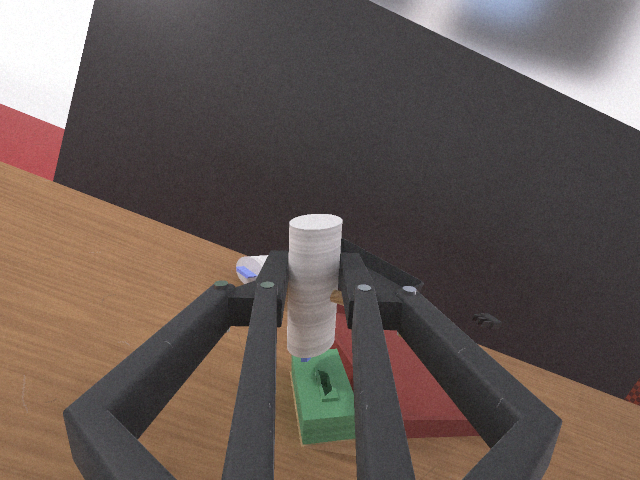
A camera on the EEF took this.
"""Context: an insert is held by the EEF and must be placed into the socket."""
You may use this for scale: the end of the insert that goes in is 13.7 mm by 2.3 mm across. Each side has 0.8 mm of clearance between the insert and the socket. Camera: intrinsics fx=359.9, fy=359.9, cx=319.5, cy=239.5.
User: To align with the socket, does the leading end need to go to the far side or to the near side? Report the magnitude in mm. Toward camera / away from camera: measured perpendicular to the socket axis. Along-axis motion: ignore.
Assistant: 10.1 mm to the near side
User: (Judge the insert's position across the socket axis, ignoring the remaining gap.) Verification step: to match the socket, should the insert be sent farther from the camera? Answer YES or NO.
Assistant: NO
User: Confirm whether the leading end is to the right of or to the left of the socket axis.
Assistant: Left
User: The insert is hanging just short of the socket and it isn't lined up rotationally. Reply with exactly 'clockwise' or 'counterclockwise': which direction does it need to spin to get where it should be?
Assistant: counterclockwise
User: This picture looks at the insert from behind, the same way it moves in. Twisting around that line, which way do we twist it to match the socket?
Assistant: Counterclockwise.
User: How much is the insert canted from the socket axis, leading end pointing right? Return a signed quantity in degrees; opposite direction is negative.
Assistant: 0
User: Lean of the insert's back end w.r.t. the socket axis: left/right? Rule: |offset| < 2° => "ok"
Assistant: ok
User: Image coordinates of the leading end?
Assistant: [310, 355]
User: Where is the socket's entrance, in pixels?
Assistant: [325, 381]
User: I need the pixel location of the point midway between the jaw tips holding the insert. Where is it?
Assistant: [314, 262]
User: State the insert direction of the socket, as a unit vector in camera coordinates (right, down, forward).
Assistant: [-0.04, 0.95, 0.31]
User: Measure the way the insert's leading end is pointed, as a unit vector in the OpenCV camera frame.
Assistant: [-0.05, 0.95, 0.31]
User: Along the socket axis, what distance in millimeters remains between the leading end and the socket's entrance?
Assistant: 5.9 mm
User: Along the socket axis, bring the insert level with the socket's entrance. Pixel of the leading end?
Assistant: [310, 366]
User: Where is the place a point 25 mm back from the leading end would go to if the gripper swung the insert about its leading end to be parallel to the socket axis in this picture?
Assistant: [312, 308]
